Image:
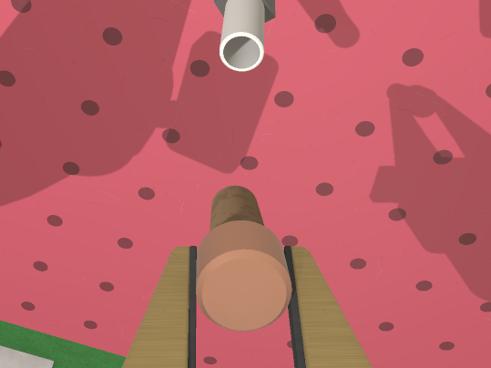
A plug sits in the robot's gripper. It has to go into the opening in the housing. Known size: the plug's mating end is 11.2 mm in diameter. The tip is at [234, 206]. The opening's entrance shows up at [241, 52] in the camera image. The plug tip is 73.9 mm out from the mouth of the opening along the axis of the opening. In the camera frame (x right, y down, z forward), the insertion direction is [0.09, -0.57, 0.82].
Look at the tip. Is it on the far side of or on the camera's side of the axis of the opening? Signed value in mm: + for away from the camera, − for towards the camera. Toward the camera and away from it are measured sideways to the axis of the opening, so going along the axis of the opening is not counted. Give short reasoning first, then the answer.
Tip at [234, 206], opening at [241, 52]
Gap along the axis ≈ 73.9 mm
Pushed straight in, it lands at [245, 42]
Its miss has a component of 10.4 px towards the camera
Scale that way ≈ 2.84 px/mm
Offset = 10.4 / 2.84 = 3.7 mm
So: -3.7
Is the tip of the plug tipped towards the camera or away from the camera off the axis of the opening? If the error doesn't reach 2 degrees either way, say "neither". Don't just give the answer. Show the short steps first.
If it were straight, the plug would be seen about 43° from end-on
It's seen about 27° from end-on
Its back end leans 43 - 27 = 16° towards the camera, so its tip points away from the camera
So: Away
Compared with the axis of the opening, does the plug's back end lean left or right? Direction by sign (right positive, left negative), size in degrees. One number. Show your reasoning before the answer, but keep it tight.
Tip at [234, 206]
30 mm back along its center line: [243, 291]
If it were straight, that would be at [226, 328]
The difference has a component of 14.2 px right
At about 6.05 px/mm, that's 14.2 / 6.05 = 2.3 mm
Its back end leans asin(2.3 / 30) = 4° that way, so its tip points left
So: 4
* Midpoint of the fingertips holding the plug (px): [239, 251]
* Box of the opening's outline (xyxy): [223, 36, 259, 68]
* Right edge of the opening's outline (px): [260, 53]
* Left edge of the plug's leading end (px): [211, 205]
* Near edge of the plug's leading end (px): [235, 185]
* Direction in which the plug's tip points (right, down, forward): [0.00, -0.32, 0.95]
